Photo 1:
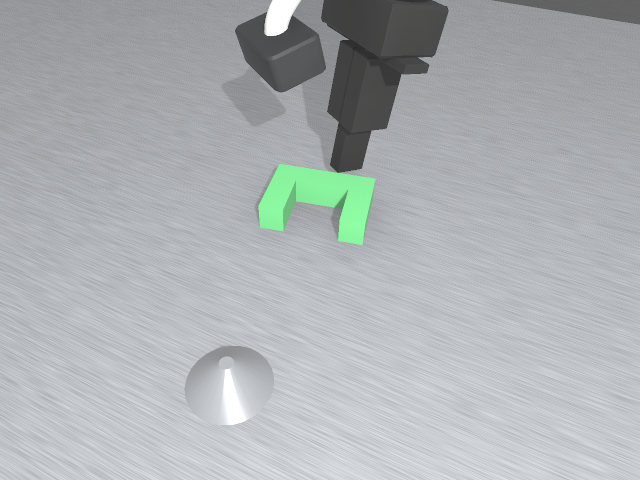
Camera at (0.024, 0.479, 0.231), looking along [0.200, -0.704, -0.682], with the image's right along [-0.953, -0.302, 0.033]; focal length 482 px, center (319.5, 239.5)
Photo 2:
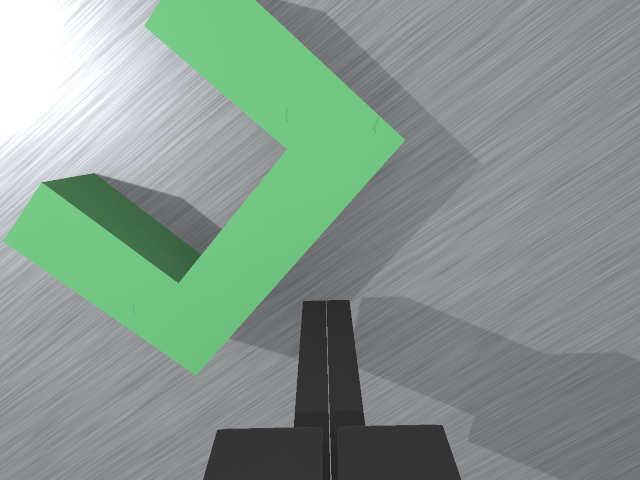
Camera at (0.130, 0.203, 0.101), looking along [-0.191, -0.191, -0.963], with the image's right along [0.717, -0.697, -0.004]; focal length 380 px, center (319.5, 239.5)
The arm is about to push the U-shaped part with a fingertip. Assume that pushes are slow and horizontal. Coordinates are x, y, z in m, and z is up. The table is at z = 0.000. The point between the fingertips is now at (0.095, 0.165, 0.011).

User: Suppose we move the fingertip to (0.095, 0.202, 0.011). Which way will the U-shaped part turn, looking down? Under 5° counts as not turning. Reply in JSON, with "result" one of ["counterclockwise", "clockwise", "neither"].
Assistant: {"result": "clockwise"}
